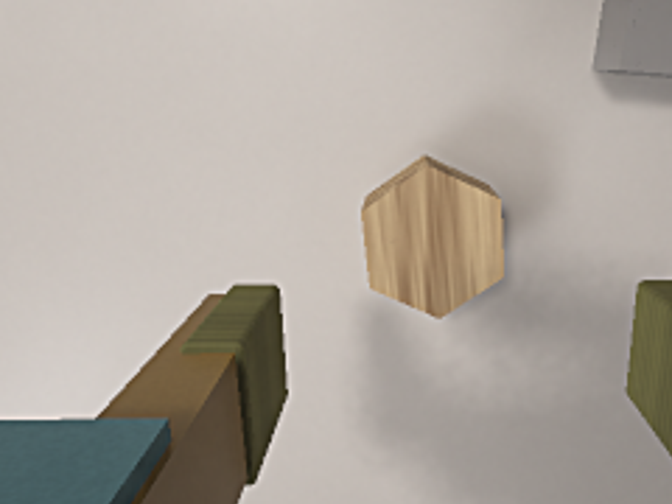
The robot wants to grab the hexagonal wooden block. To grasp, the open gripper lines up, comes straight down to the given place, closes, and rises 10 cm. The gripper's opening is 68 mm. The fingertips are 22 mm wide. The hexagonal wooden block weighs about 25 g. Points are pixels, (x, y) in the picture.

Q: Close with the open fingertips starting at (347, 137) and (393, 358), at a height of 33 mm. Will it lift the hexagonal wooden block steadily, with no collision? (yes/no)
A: no
